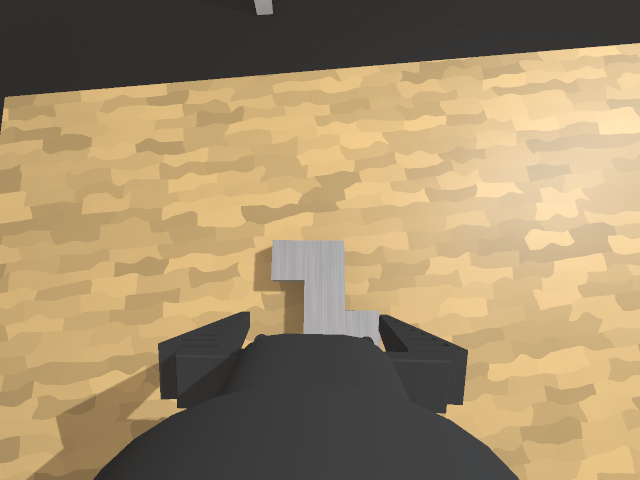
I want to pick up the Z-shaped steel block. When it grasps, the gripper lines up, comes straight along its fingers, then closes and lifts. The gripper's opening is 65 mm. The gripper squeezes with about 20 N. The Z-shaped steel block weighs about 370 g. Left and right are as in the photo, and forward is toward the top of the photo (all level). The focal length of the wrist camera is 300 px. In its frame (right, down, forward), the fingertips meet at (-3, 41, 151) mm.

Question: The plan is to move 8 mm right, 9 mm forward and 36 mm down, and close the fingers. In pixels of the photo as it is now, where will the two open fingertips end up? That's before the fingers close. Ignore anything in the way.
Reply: (275, 302) and (378, 305)

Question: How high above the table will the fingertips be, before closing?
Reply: 23 mm

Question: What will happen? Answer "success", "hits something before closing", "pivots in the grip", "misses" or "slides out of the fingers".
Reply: misses
